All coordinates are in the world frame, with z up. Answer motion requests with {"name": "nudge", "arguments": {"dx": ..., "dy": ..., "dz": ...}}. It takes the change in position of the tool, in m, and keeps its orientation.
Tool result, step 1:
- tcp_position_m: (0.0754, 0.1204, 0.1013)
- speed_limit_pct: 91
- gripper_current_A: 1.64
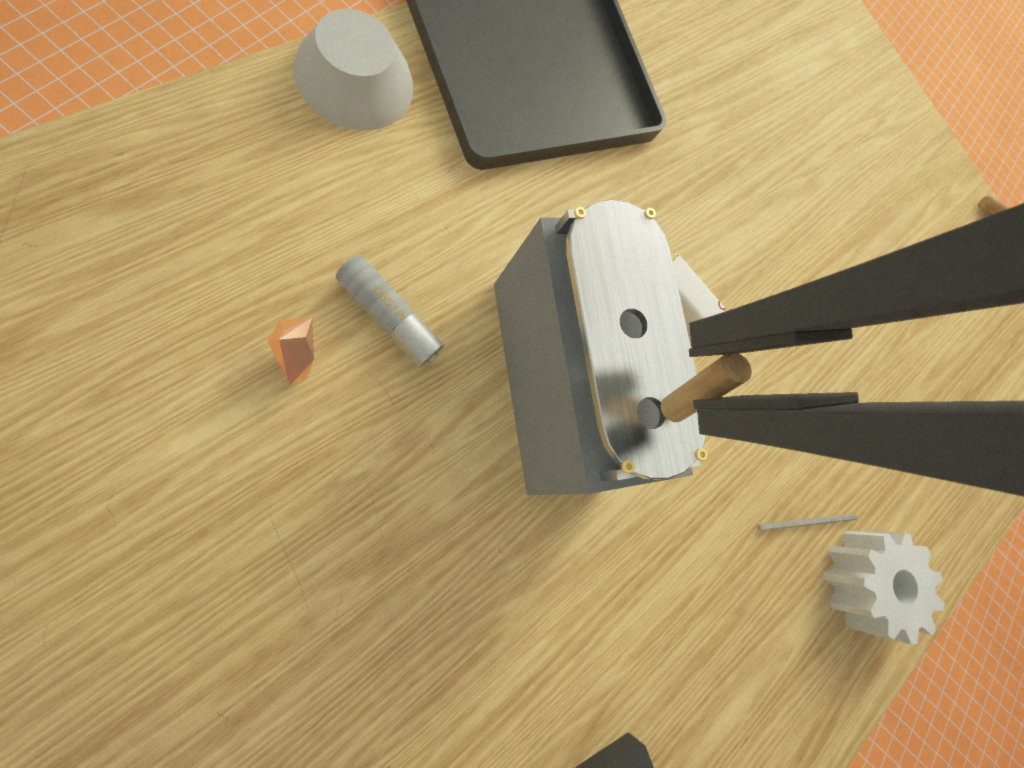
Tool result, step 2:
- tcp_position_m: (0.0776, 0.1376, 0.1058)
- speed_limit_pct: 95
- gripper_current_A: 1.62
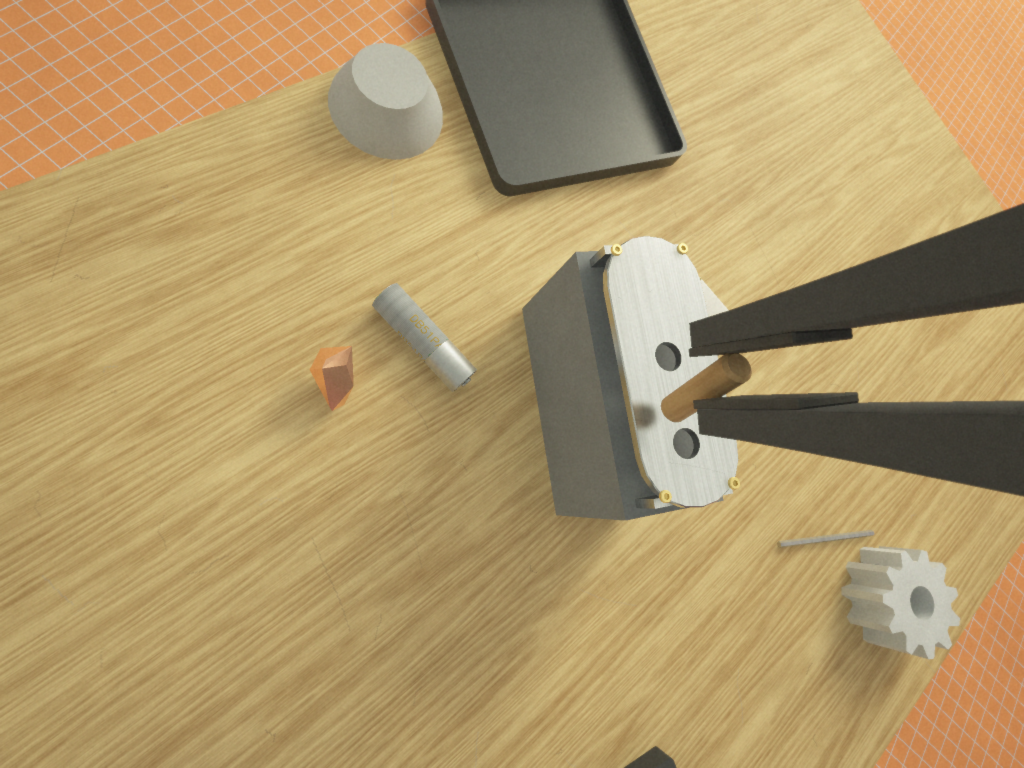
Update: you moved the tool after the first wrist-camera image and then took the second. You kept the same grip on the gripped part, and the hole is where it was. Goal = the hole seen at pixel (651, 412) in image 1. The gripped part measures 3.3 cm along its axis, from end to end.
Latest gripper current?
1.62 A
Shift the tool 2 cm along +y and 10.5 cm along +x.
{"name": "nudge", "arguments": {"dx": 0.1050, "dy": 0.0200, "dz": 0.0000}}
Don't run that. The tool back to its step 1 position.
{"name": "nudge", "arguments": {"dx": -0.0022, "dy": -0.0172, "dz": -0.0045}}
